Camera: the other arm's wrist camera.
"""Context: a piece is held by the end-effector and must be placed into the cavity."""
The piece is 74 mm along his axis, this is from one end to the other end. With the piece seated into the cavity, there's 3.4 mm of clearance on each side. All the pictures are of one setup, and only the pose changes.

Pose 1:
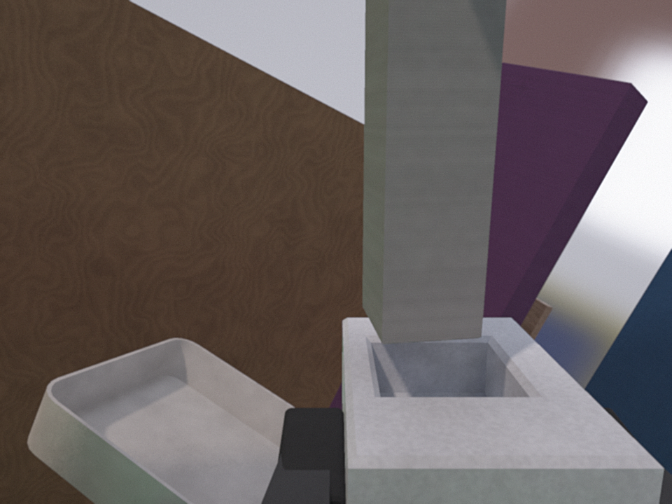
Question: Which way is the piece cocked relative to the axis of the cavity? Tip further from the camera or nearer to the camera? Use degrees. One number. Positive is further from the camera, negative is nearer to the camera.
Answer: 3

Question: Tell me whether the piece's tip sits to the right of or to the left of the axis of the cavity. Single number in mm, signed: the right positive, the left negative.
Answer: -4.3

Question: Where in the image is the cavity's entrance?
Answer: (441, 362)

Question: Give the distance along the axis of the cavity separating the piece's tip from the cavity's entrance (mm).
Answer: 7.1

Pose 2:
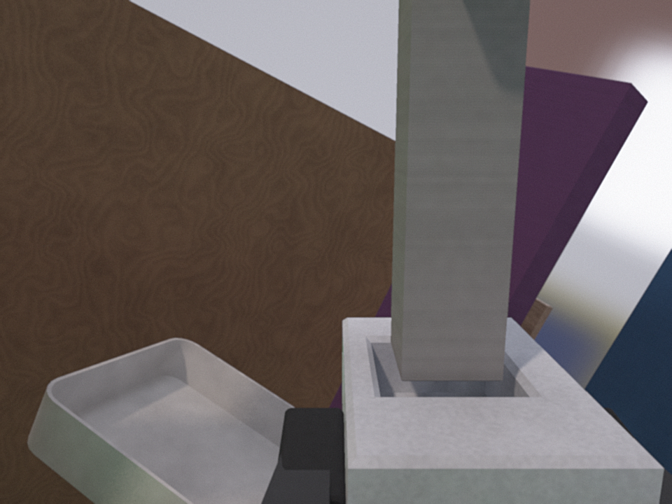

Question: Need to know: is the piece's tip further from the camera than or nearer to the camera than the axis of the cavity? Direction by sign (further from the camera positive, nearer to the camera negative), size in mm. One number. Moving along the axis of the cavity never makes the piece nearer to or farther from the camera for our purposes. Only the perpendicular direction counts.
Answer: 0.0

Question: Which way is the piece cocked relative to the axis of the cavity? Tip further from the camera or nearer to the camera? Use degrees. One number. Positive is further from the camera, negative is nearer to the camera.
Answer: 0

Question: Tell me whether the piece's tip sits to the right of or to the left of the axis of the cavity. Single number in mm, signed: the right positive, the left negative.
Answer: 0.0

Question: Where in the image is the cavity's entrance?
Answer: (441, 362)

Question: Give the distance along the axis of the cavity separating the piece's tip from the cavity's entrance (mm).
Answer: 0.1

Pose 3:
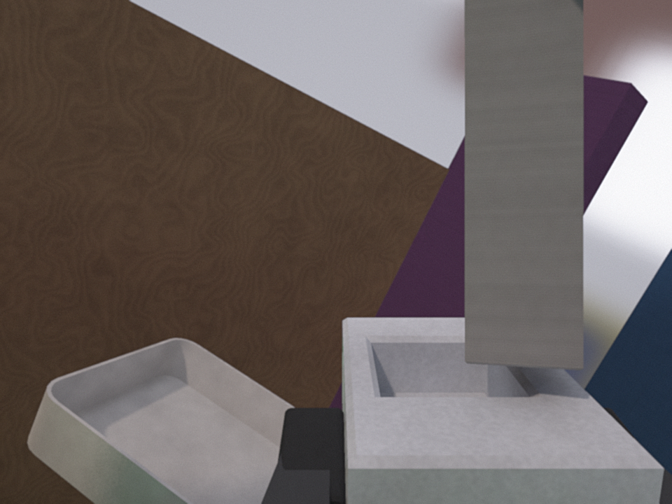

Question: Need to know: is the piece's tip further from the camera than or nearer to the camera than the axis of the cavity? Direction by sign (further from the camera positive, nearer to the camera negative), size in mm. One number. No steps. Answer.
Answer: -3.3

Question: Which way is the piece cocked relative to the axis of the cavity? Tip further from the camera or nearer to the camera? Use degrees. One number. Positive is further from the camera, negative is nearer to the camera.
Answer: -11

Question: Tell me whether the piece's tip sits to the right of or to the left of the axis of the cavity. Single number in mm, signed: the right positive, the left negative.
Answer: 12.0

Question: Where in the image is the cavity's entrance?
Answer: (441, 362)

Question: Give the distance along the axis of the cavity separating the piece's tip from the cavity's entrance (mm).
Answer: 3.9

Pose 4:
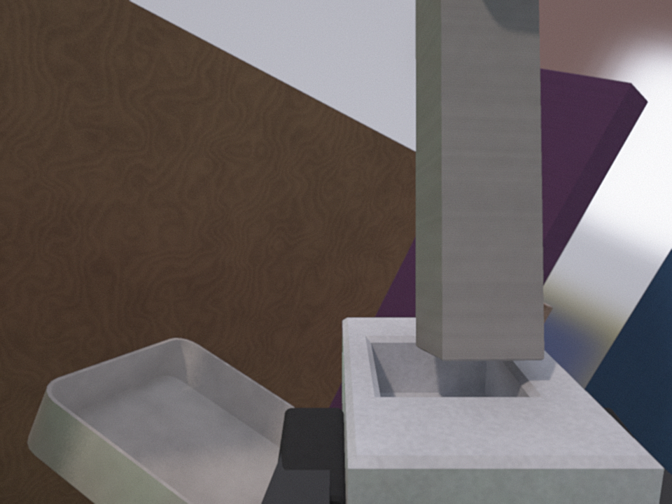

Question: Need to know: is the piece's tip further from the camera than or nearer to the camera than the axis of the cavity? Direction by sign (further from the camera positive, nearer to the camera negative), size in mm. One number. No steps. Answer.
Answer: -1.2

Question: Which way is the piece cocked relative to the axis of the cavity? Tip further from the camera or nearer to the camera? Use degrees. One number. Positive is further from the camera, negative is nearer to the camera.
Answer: -15

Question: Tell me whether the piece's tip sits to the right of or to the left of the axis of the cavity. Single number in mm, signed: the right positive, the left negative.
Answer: 5.3

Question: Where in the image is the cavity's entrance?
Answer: (441, 362)

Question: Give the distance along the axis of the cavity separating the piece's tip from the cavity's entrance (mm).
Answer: 2.6

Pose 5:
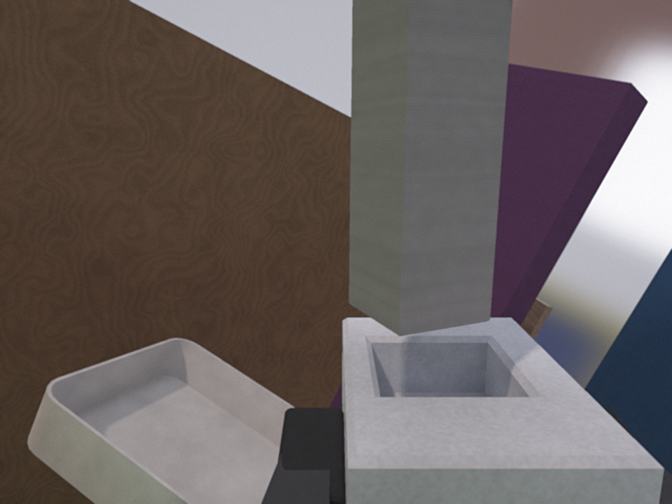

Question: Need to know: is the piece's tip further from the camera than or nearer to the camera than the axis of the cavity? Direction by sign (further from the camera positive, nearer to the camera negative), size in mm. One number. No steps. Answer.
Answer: -6.0

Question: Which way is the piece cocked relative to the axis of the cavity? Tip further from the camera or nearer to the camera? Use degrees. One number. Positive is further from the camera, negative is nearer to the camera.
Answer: 0

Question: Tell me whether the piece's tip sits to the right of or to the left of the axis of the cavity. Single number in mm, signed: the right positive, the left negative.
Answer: -4.4

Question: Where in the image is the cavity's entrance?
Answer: (441, 362)

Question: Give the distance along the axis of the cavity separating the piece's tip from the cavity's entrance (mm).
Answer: 10.4

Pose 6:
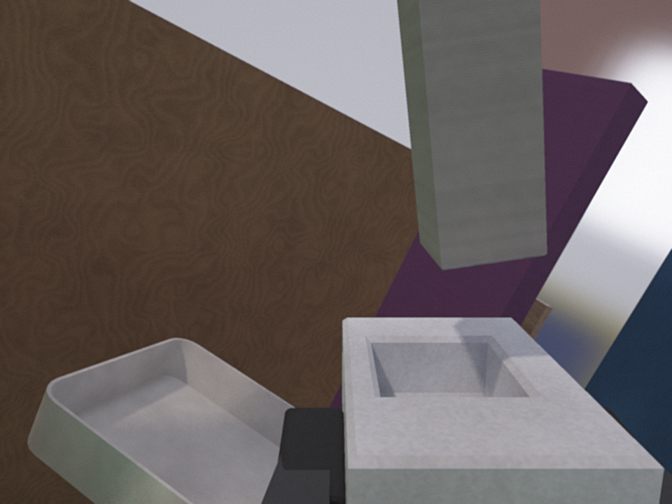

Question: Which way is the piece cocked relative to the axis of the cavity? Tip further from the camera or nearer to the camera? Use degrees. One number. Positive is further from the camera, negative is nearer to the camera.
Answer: 5

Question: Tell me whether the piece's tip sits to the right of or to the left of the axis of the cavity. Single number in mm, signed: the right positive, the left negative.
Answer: 4.9

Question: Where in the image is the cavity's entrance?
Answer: (441, 362)

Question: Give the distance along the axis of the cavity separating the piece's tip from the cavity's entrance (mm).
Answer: 19.5

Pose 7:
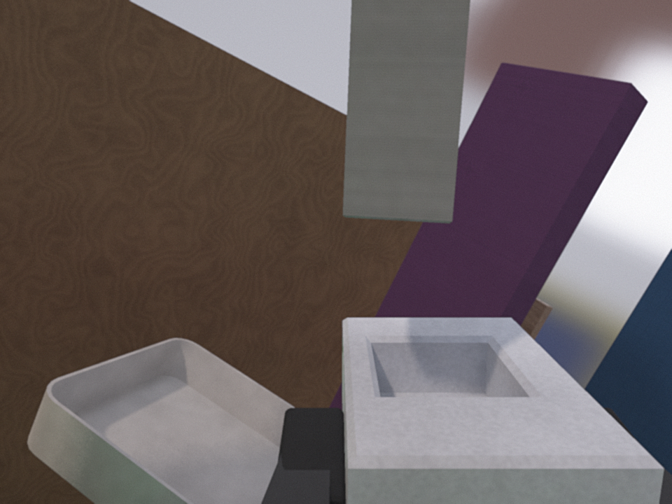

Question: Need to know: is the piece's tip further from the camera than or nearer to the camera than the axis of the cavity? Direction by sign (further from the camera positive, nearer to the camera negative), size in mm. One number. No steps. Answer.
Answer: -1.7

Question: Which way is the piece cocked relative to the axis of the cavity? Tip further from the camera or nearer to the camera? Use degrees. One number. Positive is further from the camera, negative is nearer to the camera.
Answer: -1

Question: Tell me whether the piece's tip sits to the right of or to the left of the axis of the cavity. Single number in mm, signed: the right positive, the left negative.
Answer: -7.8

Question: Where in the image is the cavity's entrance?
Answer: (441, 362)

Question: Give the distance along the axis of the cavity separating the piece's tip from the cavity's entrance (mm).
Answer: 25.2
